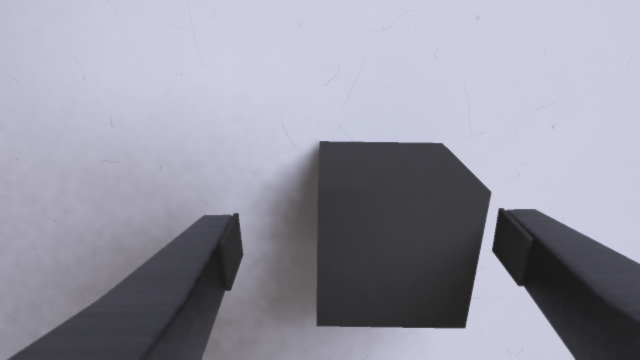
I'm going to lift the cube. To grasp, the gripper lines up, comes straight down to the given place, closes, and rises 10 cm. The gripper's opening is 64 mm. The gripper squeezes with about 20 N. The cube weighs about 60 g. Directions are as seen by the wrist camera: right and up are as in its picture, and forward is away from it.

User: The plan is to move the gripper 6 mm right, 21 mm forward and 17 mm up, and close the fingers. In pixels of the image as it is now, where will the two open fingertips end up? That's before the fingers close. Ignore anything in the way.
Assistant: (275, 169) and (485, 165)

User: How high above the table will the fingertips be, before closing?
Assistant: 12 mm

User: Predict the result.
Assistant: It's held firmly, and lifts cleanly.
